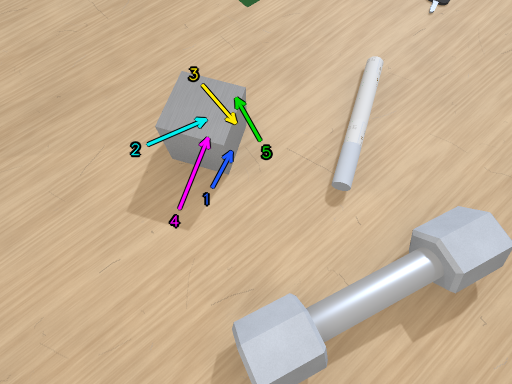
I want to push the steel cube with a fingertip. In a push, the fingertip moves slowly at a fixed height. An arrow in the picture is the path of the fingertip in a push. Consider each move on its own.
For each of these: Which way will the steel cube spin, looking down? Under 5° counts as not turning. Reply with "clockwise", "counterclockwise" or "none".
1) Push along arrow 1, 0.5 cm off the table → counterclockwise
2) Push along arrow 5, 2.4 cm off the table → counterclockwise
